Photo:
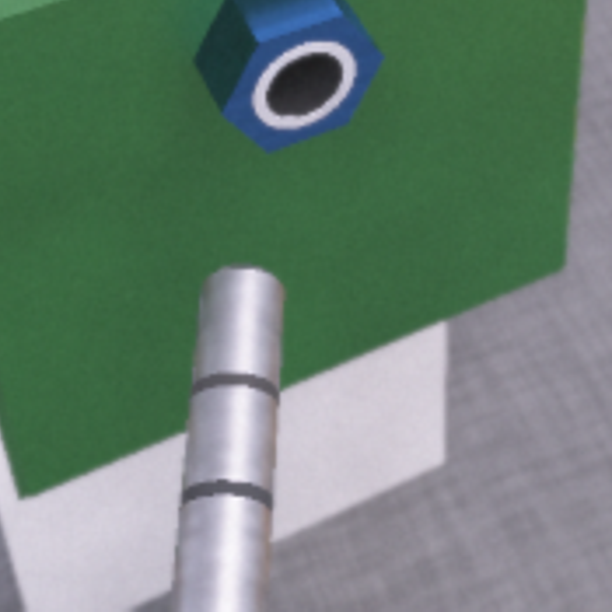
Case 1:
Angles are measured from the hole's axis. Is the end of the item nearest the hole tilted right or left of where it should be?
right
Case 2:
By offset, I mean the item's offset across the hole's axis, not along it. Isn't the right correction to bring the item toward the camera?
Yes
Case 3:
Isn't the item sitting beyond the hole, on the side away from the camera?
Yes
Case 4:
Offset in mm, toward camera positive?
-6.1 mm
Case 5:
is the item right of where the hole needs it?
no
